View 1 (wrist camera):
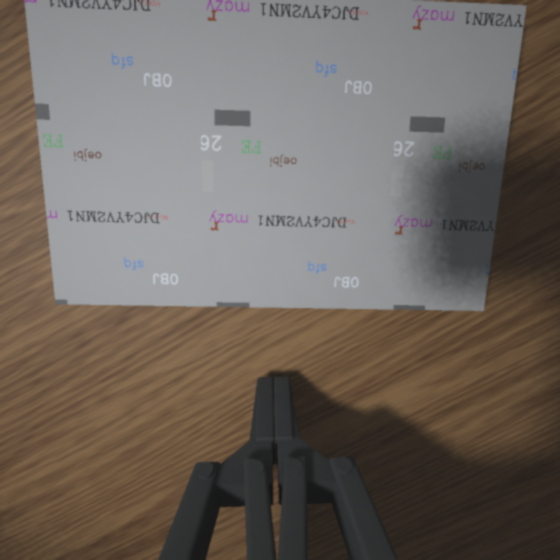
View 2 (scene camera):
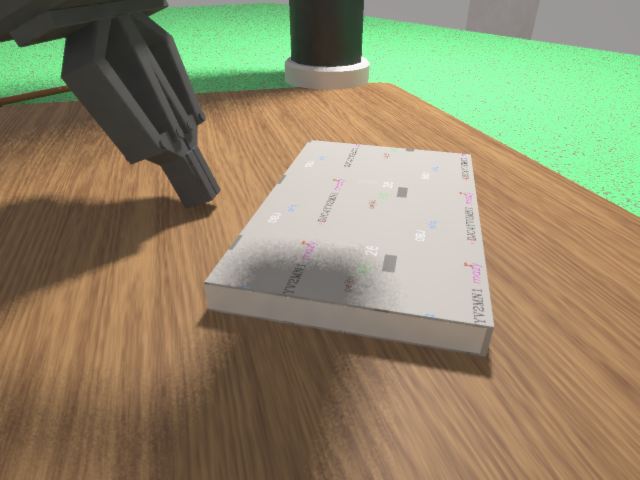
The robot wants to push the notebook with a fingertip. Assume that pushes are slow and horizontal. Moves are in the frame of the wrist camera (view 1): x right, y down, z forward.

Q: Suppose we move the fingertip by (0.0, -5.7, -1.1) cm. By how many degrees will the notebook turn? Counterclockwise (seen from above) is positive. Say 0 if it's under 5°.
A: 0

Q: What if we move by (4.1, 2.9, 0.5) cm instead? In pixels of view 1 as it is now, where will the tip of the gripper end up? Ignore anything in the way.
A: (371, 455)

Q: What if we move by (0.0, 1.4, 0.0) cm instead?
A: (273, 424)
